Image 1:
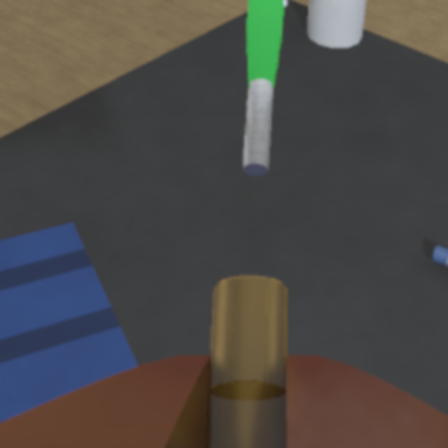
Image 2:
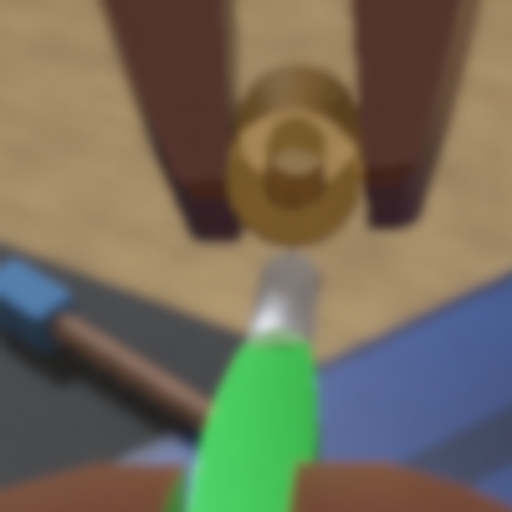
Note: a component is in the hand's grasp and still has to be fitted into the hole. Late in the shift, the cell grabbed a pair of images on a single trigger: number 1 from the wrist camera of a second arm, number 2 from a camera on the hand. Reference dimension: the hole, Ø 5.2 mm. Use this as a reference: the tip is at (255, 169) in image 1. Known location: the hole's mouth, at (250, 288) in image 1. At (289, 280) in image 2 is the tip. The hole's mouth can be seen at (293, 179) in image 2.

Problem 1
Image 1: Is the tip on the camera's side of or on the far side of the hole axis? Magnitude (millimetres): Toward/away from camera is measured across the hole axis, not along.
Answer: Far side, 3.0 mm

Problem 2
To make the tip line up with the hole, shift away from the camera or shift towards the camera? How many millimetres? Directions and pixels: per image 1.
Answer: Towards, 3.0 mm

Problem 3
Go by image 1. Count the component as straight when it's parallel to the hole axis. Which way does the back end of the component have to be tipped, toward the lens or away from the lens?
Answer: Toward the lens

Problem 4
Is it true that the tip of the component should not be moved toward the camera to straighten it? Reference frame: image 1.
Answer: Yes

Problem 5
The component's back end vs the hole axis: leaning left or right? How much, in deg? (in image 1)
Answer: Right, 2°

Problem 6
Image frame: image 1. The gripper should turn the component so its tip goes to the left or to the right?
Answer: So the tip goes to the right.
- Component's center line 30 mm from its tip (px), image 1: (264, 34)
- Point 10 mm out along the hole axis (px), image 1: (252, 228)
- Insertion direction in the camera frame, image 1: [0.00, 0.84, -0.54]
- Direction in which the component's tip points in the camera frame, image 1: [-0.03, 0.81, -0.59]
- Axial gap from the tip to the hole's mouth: 22.2 mm
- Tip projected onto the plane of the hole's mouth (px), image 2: (295, 215)
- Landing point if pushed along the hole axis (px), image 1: (251, 294)
